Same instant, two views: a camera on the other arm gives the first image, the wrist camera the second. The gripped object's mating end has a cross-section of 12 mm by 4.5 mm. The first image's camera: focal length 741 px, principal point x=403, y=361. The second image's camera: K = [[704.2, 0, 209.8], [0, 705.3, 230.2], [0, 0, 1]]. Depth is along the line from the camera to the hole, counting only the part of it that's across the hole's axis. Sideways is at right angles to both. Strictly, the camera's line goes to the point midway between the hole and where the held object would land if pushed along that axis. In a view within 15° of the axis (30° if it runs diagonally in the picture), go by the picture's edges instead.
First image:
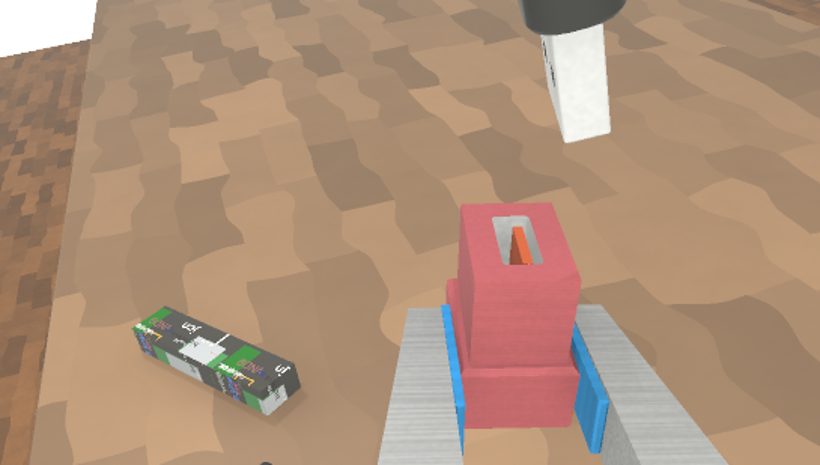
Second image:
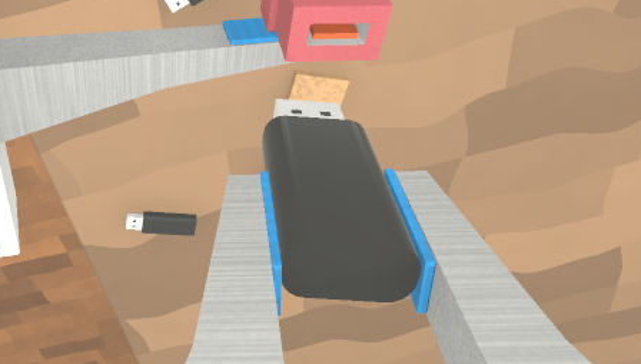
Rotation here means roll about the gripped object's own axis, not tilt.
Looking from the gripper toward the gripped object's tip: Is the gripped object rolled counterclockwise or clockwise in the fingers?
Clockwise
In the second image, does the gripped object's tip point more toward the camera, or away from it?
Away
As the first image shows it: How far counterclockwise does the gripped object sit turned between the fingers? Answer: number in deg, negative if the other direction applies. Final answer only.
-6
